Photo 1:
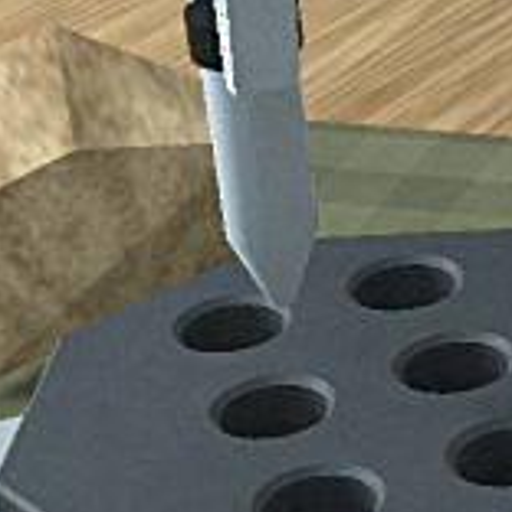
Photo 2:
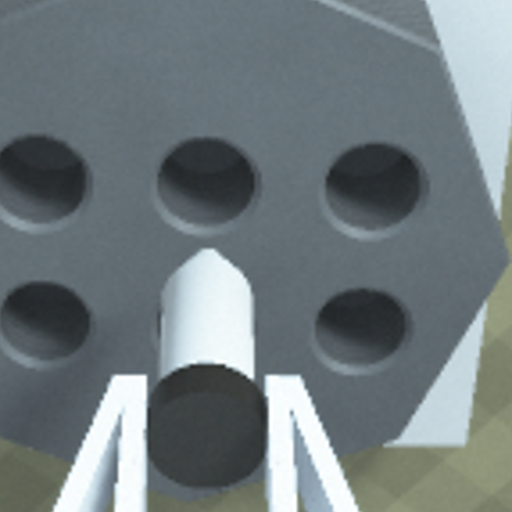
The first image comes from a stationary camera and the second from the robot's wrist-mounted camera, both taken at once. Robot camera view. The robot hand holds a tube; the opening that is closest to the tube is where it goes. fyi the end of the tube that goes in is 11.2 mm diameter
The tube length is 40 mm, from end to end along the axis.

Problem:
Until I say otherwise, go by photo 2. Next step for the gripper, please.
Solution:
Shift the tube 3 mm nearer to the camera. Then guide it straight in.
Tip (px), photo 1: (283, 302)
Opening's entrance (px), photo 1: (272, 405)
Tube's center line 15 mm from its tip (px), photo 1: (267, 192)
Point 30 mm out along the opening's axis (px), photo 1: (240, 188)
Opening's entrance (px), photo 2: (205, 187)
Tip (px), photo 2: (207, 257)
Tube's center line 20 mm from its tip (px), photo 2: (207, 342)
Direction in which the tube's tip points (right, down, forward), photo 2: [-0.01, -0.56, 0.83]
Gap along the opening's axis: 14 mm
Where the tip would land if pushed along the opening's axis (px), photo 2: (207, 207)
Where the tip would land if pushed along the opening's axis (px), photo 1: (297, 398)

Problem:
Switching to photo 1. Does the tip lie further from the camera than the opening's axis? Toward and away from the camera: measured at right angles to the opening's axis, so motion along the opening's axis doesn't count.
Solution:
Yes
